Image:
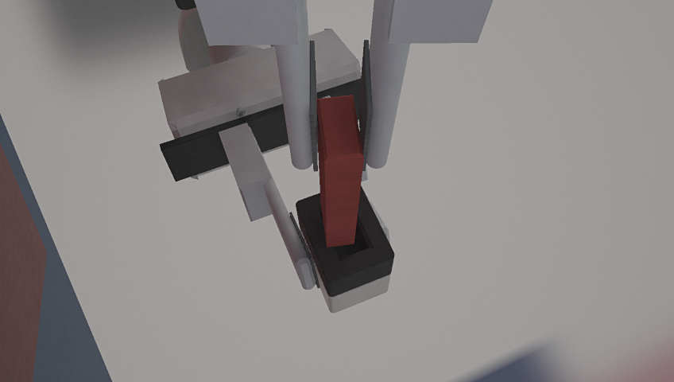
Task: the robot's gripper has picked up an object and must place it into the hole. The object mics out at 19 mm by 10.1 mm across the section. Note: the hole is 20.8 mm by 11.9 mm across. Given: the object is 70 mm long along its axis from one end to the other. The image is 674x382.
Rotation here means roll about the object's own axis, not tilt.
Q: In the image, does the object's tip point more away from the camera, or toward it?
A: Away

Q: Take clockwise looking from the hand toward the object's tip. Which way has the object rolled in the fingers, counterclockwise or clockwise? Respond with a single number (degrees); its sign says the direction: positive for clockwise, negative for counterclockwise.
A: -7

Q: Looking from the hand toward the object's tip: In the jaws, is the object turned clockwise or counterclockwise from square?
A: Counterclockwise

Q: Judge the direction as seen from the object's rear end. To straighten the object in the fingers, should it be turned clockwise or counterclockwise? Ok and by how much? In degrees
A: 7 degrees clockwise

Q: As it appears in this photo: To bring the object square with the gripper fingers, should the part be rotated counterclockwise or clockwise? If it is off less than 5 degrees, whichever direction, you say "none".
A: Clockwise
